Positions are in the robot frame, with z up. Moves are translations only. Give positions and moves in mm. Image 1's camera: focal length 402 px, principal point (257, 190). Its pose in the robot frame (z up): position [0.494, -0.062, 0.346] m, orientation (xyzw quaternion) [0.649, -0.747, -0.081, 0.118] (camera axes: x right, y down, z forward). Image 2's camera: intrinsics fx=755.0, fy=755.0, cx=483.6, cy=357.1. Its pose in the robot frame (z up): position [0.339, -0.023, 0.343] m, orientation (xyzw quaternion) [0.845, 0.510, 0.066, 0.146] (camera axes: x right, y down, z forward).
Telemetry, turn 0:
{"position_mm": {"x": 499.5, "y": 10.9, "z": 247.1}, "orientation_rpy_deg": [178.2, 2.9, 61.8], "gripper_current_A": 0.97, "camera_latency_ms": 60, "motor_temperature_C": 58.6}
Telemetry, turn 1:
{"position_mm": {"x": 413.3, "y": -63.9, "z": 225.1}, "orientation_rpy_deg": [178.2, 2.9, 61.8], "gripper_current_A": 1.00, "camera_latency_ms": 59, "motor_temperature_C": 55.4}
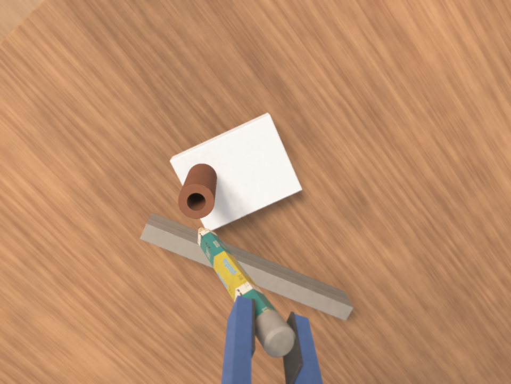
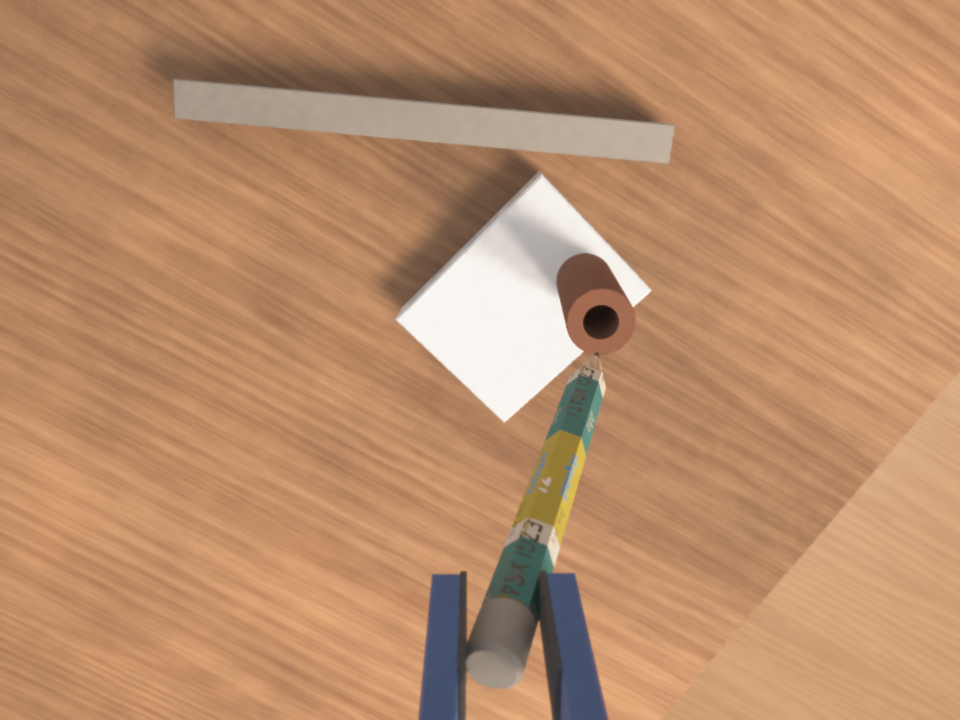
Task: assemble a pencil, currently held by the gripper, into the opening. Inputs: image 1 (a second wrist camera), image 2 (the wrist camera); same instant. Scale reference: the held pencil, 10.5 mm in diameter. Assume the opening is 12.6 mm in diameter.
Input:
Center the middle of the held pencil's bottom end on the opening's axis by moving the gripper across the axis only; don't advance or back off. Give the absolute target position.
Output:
{"x": 417.1, "y": -59.7, "z": 225.1}
